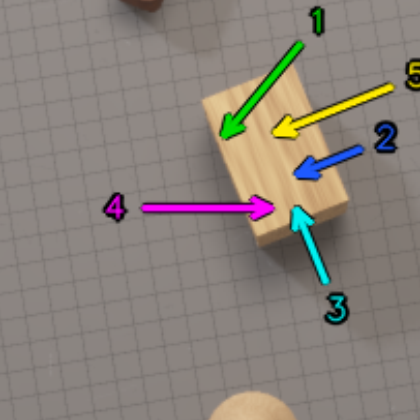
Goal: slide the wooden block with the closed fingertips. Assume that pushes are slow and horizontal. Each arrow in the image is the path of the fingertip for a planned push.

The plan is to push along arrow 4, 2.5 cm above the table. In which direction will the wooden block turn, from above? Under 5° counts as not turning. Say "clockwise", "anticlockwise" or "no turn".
anticlockwise

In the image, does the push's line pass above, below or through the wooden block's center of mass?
Below it

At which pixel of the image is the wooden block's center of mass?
(275, 157)

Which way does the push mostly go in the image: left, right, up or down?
right

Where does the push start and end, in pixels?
From (144, 208) to (270, 208)
